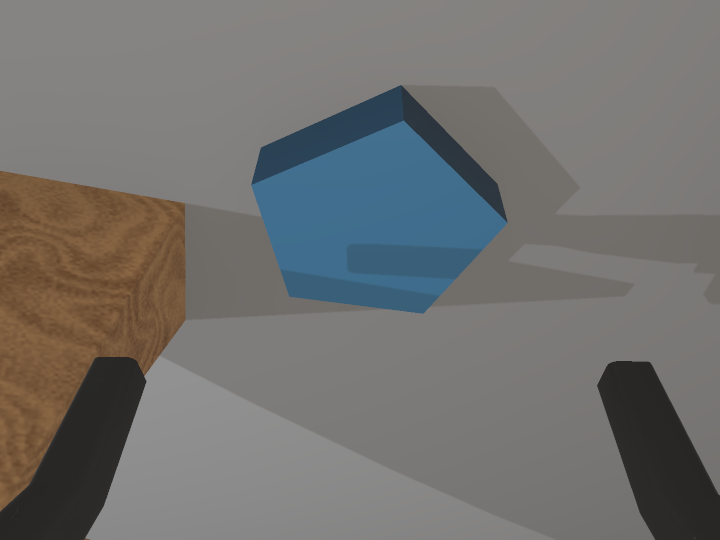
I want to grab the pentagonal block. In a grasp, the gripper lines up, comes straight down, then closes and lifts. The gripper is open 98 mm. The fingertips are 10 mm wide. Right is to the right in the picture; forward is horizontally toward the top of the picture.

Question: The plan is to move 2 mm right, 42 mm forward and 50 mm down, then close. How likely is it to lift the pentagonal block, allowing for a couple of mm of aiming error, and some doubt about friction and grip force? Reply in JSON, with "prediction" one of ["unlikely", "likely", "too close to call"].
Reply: {"prediction": "unlikely"}
